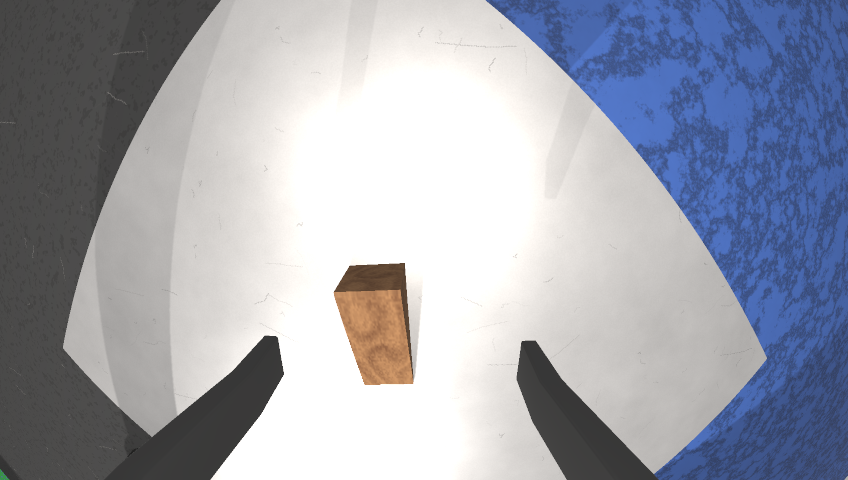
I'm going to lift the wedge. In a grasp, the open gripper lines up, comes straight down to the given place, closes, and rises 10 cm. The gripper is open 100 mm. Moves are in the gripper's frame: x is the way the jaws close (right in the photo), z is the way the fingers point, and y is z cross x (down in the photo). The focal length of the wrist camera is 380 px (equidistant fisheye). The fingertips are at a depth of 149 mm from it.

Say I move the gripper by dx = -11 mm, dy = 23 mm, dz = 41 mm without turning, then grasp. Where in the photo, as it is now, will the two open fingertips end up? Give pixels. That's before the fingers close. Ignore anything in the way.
(293, 351) and (477, 357)

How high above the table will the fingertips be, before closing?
15 mm

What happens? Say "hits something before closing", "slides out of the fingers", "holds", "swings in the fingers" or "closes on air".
holds

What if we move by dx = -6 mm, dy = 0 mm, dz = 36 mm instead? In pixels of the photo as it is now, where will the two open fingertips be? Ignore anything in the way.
(292, 319) and (490, 323)
